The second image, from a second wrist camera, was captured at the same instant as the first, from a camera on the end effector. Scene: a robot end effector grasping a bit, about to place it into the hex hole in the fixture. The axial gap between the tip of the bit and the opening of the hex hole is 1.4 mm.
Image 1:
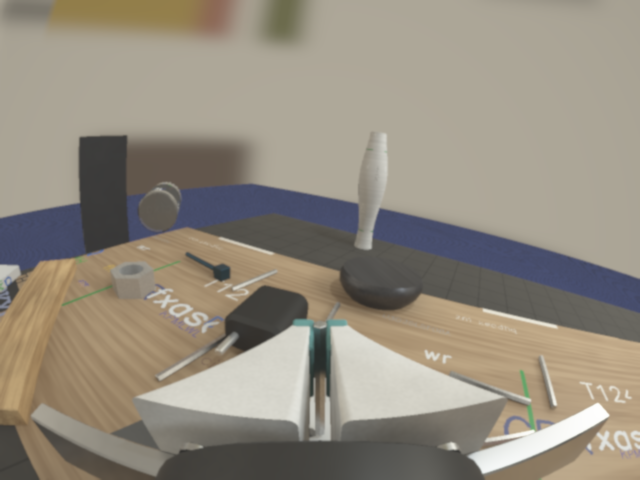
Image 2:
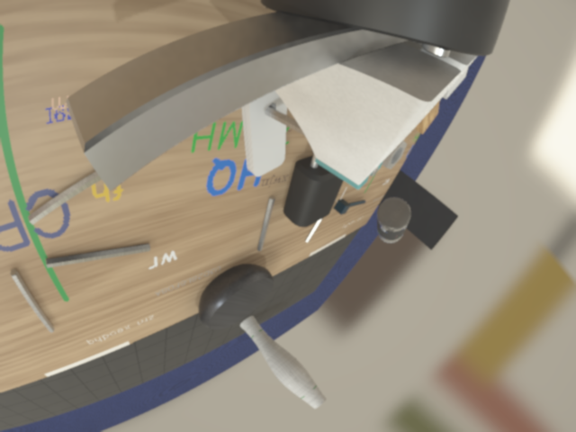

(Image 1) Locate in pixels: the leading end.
[319, 432]

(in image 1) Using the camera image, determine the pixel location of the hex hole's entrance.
[310, 432]

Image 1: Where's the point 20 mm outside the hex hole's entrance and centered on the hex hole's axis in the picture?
[315, 402]

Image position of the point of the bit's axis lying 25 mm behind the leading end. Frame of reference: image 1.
[319, 391]

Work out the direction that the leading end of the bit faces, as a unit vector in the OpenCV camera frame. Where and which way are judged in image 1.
[0.00, 0.96, 0.28]

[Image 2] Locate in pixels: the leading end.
[267, 110]

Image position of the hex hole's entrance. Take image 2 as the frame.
[272, 107]

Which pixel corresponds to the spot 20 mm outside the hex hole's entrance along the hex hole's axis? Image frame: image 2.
[303, 126]

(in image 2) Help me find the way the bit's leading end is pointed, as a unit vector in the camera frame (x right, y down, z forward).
[-0.73, -0.57, 0.39]

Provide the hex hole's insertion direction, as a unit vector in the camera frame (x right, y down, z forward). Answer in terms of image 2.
[-0.65, -0.62, 0.44]

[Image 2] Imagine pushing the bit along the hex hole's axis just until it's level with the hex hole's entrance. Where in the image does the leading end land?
[265, 109]

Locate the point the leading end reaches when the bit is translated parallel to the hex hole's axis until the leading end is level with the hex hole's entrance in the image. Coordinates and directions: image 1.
[319, 434]

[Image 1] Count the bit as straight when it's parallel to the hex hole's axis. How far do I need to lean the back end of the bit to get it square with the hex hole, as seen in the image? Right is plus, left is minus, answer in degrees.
6°

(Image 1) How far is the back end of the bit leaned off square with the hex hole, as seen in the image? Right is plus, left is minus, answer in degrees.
-6°

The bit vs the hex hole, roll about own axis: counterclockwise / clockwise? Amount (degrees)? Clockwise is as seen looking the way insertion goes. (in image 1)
Hard to tell from this view: somewhere between 5° clockwise and 24° counterclockwise. A closer look or another angle would help.

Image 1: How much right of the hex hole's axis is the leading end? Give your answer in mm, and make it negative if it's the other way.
+3.7

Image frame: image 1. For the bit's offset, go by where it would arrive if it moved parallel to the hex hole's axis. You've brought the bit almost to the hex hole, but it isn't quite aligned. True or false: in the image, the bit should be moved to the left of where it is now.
True

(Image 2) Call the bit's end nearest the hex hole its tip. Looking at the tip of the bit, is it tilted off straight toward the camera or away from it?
Toward
